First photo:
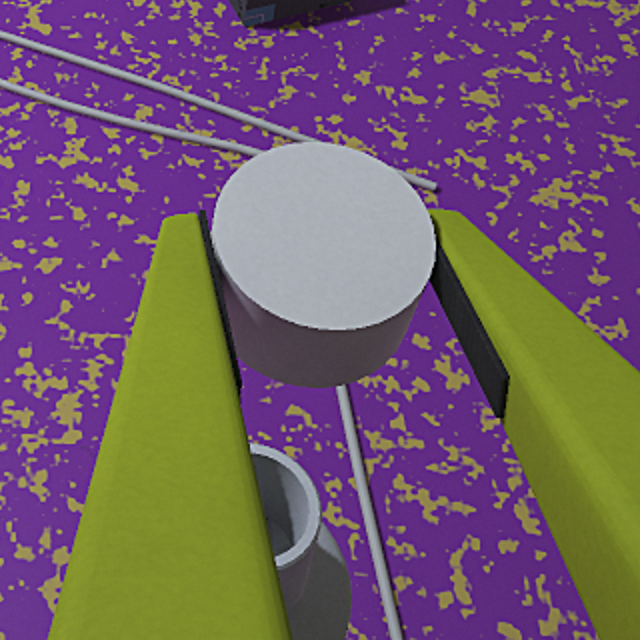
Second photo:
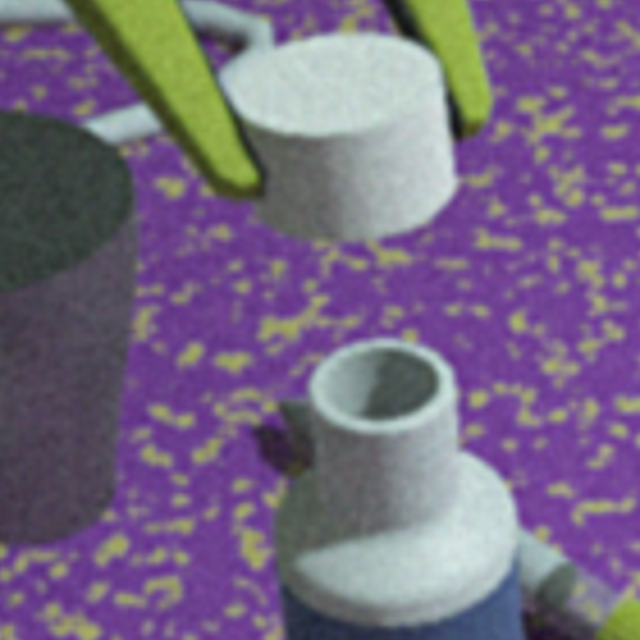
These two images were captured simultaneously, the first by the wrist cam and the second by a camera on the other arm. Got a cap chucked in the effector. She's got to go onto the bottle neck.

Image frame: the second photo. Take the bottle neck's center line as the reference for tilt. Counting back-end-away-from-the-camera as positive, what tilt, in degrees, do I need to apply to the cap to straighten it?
-6 degrees
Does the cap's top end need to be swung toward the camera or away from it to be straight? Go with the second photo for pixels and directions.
The top end needs to be swung toward the camera.
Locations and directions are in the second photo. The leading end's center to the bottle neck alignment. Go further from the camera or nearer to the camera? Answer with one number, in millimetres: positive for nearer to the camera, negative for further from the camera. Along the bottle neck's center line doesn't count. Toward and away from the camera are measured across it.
-8.2
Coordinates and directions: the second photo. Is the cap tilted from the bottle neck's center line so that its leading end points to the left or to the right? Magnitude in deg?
3 degrees right
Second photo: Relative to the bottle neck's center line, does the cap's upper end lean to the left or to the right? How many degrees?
3 degrees left
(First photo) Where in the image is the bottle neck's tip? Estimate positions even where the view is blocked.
(251, 504)
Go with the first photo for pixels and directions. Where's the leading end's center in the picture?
(305, 295)
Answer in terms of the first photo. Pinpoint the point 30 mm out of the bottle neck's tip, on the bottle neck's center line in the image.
(274, 374)
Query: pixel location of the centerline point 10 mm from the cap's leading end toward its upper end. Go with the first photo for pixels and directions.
(318, 248)
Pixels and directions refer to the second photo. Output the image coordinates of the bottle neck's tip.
(381, 383)
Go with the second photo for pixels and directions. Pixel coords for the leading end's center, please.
(353, 191)
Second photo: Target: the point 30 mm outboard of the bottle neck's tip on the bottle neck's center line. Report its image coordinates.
(361, 177)
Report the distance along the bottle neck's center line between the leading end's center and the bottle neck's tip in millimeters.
34.0 mm
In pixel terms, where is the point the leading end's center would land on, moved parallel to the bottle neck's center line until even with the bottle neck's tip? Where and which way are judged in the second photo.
(376, 429)
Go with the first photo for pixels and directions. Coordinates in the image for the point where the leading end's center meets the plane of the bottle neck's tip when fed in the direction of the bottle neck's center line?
(275, 450)
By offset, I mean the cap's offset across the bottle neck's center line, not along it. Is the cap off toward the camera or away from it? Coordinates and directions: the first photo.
away
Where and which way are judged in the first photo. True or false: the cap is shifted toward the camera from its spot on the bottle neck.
False
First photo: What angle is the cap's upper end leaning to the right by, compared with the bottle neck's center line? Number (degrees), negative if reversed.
2
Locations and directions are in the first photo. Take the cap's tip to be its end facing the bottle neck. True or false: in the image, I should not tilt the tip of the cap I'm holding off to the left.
True
